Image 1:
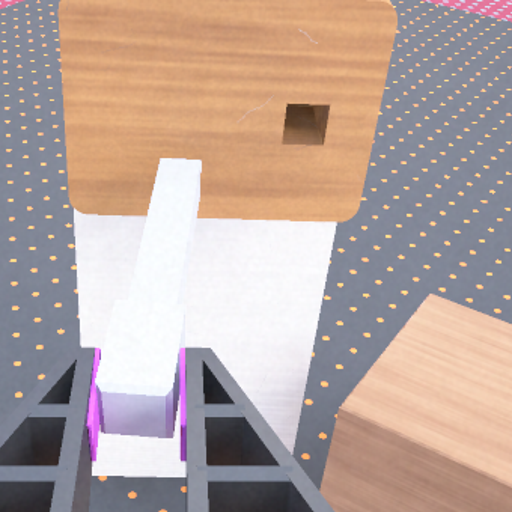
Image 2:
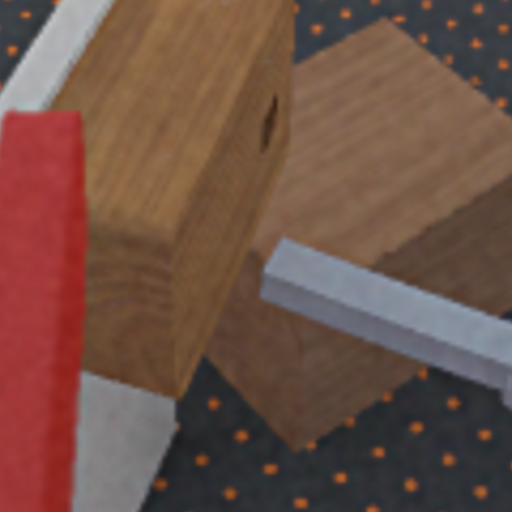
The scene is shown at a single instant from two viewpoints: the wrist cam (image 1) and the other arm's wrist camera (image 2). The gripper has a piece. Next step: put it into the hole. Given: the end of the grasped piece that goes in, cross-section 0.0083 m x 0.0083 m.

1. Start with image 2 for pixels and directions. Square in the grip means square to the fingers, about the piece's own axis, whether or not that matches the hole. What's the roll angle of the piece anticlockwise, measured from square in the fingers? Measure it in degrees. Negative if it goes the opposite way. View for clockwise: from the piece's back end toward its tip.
0.2

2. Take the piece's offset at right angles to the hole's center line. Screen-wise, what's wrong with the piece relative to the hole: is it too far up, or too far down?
It's too far down on the screen.

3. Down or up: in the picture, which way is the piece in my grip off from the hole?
down

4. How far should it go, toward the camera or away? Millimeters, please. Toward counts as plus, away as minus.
-10.7 mm

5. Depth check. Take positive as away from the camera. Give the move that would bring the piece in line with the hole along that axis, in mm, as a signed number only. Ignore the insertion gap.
+10.7

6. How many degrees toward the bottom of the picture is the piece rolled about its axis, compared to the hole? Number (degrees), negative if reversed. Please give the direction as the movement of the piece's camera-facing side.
2.1

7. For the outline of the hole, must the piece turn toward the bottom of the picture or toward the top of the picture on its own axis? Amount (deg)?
2.1° up

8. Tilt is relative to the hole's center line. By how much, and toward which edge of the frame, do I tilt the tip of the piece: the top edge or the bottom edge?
7.1° toward the bottom edge

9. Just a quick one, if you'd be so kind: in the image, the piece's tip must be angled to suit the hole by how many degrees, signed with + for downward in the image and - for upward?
+7.1°
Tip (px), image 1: (180, 176)
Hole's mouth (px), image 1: (305, 124)
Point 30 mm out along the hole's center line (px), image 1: (324, 196)
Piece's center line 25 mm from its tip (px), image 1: (166, 248)
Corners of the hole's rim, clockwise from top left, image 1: (286, 103), (330, 105), (323, 145), (281, 144)
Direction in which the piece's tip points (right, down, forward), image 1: [0.11, -0.71, 0.69]
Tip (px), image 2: (271, 267)
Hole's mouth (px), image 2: (269, 126)
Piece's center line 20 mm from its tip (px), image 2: (374, 308)
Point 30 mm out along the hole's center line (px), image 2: (424, 161)
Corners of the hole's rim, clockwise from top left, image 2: (276, 92), (275, 126), (261, 159), (261, 125)
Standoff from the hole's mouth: 9.0 mm
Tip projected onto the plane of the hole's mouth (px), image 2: (223, 255)
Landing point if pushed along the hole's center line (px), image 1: (180, 156)

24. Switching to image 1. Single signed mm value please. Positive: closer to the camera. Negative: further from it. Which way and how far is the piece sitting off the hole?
-2.6

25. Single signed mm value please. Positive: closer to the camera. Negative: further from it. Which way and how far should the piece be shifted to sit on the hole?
2.6

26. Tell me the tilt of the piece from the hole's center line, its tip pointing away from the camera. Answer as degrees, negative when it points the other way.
-2.5

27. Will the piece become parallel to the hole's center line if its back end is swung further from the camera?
No
